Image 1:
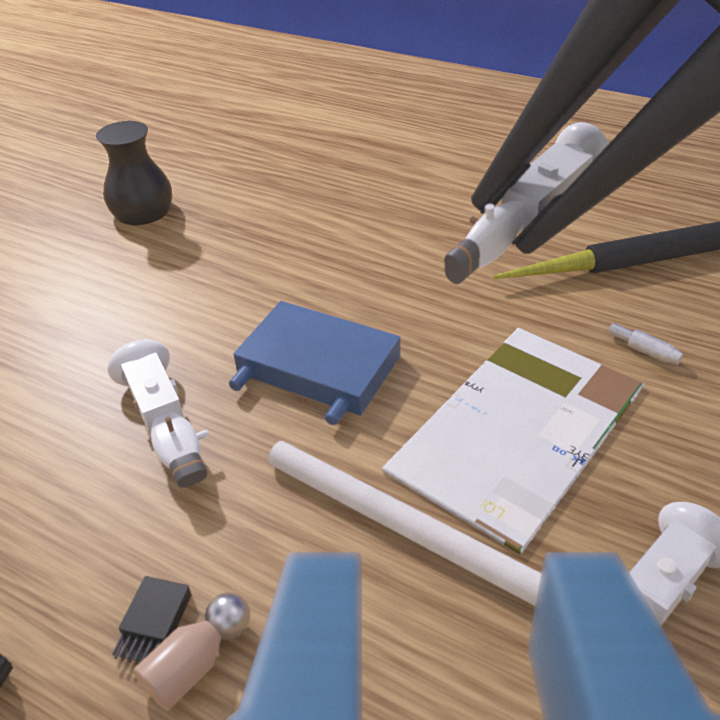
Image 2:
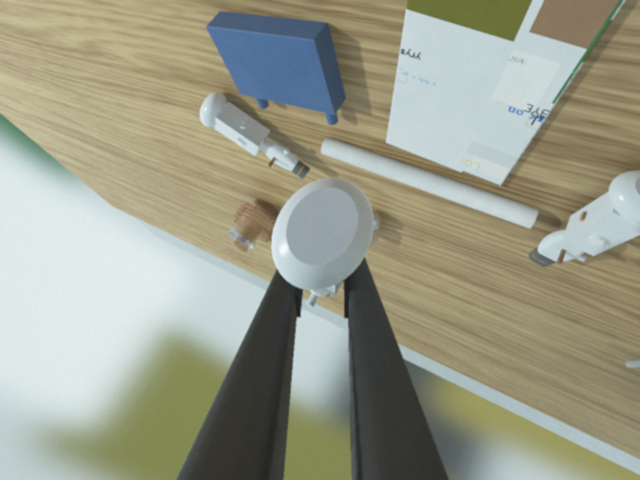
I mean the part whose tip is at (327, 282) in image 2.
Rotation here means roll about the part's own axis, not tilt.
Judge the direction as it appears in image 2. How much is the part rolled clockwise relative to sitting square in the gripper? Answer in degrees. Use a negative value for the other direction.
28

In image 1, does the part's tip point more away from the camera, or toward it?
Toward

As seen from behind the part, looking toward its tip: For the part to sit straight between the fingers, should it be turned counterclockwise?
Yes
